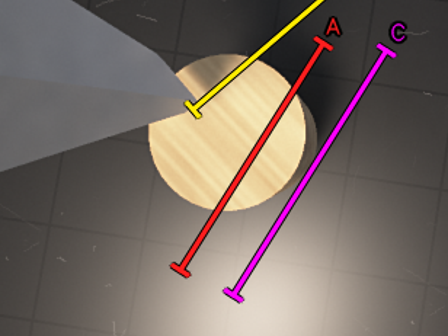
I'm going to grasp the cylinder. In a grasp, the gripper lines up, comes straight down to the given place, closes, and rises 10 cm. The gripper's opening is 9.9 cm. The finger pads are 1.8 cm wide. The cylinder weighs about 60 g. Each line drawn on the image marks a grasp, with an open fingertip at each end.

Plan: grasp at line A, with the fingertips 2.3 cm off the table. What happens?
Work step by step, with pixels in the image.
Open fingertips: (180, 270) and (323, 43)
Way in: clear.
The fingers overlap it by 3.5 cm from their tips.
Width at the pads: 4.7 cm
Once gripped, the pads press on it head-on.
Weight: about 60 g
Center of mass: (246, 136), 0.5 cm horizontally from the middle of where it's gripped
The pads can hold that.
Answer: It's held firmly, and lifts cleanly.
